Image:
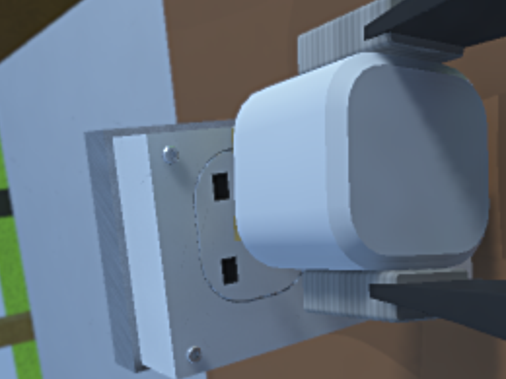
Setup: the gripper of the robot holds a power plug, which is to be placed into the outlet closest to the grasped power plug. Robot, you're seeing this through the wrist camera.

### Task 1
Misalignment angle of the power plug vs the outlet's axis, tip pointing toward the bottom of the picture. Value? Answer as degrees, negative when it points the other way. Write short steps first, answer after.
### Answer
Tip at [270, 185]
50 mm back along its center line: [401, 165]
If it were straight, that would be at [411, 189]
The difference has a component of 22.1 px toward the top of the picture
At about 4.93 px/mm, that's 22.1 / 4.93 = 4.5 mm
Its rear end leans asin(4.5 / 50) = 5° that way, so its tip points toward the bottom of the picture
Answer: 5
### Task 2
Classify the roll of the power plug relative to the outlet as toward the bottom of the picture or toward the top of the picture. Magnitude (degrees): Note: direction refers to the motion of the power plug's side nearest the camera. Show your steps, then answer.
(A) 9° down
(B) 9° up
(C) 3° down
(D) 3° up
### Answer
Across its tip, its midline runs from [269, 131] to [272, 240]
Matched to the outlet, that would run from [262, 131] to [278, 239]
So it's rolled about 9° toward the top of the picture
Answer: B
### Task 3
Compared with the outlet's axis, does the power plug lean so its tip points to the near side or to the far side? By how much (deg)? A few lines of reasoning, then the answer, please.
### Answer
Tip at [270, 185]
50 mm back along its center line: [401, 165]
If it were straight, that would be at [411, 189]
The difference has a component of 10.4 px to the near side
At about 3.47 px/mm, that's 10.4 / 3.47 = 3.0 mm
Its rear end leans asin(3.0 / 50) = 3° that way, so its tip points to the far side
Answer: 3° to the far side
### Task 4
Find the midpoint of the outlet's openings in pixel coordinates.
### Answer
[255, 223]
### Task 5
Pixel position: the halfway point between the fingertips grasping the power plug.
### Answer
[336, 175]
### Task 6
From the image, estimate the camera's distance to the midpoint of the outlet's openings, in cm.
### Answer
18.9 cm
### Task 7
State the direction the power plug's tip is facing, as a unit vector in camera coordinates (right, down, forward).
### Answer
[-0.55, 0.01, 0.83]
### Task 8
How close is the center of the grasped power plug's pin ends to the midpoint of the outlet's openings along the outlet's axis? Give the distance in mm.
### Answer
4.6 mm
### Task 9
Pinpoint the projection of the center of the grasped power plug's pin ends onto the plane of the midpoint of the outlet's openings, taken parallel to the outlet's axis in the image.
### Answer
[260, 185]
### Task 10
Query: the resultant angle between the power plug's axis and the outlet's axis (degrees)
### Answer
6
